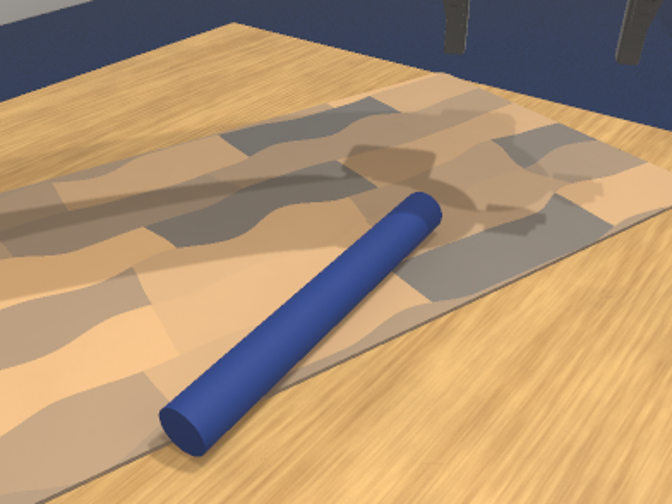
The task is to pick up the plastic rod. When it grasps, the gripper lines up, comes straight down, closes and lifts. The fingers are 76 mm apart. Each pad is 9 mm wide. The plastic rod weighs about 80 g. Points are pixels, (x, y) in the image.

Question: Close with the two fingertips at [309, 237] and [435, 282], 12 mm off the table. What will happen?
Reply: It's held firmly, and lifts cleanly.
